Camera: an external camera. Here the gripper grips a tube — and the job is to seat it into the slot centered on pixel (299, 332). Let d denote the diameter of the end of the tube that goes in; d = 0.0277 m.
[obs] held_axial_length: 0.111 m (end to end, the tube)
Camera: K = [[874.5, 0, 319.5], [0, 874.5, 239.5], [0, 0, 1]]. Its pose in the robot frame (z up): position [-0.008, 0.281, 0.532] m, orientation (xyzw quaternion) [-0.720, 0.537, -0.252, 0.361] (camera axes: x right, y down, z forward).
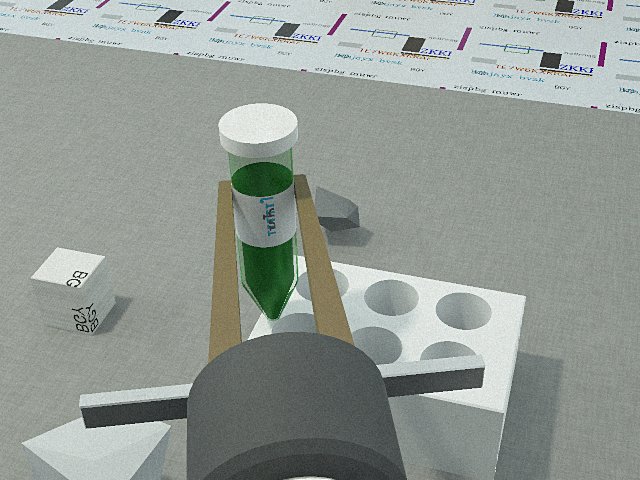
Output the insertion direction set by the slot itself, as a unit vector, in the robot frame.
[0.00, 0.00, -1.00]
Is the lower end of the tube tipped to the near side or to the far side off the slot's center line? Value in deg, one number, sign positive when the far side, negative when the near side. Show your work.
If it were straight, the tube would be seen about 47° from end-on
It's seen about 47° from end-on
Its rear end leans 47 - 47 = 0°
Answer: 0
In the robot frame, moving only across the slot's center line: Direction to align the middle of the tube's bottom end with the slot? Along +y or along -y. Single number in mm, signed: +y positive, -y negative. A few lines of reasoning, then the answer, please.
Move right ≈ 12.8 mm, along [0.37, -0.93, 0.00]
Move to the far side ≈ -9.3 mm, along [0.93, 0.37, 0.00]
y: 12.8 × -0.93 + -9.3 × 0.37 = -15.3 mm
Answer: -15.3
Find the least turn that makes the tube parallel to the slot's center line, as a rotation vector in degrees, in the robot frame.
[0, 0, 0]
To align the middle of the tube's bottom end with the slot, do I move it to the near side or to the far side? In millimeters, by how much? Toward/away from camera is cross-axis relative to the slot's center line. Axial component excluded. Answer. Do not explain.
Near side, 9.3 mm
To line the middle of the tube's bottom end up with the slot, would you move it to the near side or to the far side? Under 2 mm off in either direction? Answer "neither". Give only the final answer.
Near side
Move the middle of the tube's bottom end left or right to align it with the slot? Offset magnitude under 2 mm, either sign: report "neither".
Right
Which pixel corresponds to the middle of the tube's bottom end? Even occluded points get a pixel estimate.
[272, 316]
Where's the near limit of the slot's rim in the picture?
[301, 352]
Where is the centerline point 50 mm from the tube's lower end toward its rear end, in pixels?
[266, 237]
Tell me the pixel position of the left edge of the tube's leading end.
[266, 317]
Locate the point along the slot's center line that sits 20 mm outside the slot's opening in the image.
[298, 301]
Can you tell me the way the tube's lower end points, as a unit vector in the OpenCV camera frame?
[0.02, 0.79, 0.61]
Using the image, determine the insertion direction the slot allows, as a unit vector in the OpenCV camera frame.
[0.02, 0.79, 0.61]
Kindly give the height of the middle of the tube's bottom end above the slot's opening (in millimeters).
3.0 mm
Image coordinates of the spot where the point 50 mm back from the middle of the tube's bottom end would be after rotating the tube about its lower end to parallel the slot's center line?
[266, 237]
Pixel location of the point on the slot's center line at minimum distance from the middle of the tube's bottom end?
[299, 327]
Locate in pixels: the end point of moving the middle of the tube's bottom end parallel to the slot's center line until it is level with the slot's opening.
[273, 320]
